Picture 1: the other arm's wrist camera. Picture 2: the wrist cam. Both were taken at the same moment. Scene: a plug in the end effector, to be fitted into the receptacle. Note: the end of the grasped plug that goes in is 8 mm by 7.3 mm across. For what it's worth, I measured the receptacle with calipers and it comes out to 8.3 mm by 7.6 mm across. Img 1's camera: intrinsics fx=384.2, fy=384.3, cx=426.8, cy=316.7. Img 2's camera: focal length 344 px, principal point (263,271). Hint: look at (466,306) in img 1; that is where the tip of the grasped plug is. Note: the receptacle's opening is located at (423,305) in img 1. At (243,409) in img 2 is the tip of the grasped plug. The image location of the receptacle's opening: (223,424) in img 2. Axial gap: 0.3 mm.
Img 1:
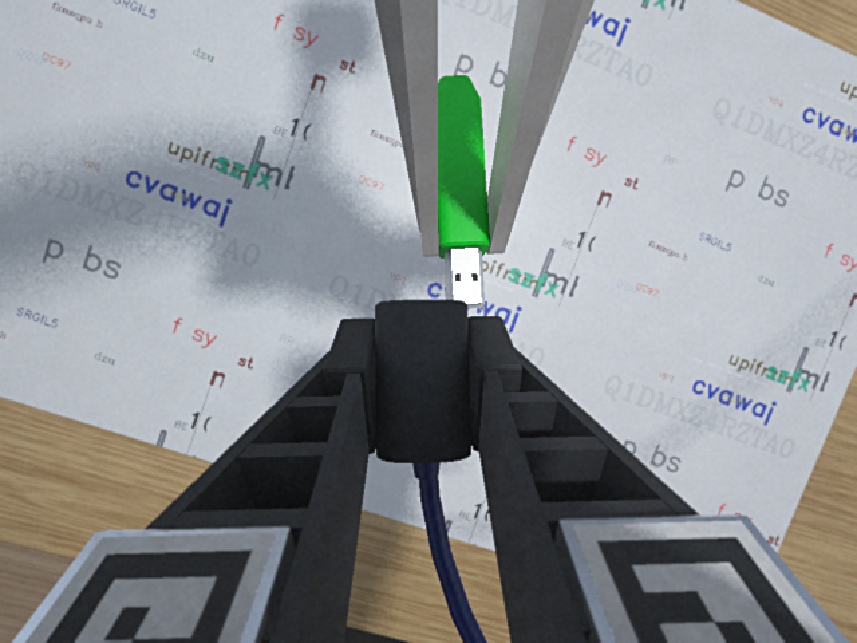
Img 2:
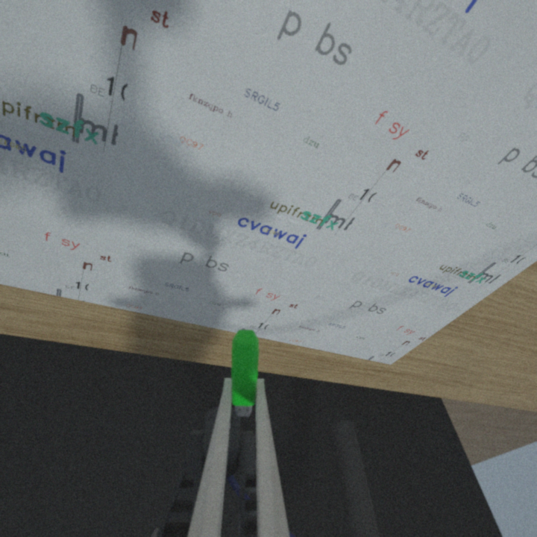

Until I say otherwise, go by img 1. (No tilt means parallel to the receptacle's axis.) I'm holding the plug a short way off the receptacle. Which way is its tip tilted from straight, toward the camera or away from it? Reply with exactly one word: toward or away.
toward

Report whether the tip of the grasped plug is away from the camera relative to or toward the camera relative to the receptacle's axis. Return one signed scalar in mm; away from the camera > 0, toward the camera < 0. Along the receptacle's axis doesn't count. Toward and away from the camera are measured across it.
7.8

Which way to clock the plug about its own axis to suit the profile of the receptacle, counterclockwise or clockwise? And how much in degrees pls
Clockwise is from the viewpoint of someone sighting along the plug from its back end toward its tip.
counterclockwise, 1°

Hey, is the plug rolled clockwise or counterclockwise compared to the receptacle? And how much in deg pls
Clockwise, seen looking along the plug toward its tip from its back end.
clockwise, 1°

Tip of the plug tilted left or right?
Right

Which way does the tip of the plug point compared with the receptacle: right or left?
Right
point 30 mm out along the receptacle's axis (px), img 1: (420,156)
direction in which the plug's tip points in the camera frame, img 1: [0.05, 0.99, -0.10]
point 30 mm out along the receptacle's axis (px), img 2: (224,386)
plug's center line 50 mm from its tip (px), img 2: (245,337)
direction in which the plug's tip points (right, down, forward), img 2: [-0.05, 0.81, 0.59]
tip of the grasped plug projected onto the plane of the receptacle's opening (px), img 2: (243,410)
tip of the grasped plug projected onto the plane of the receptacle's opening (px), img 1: (466,308)
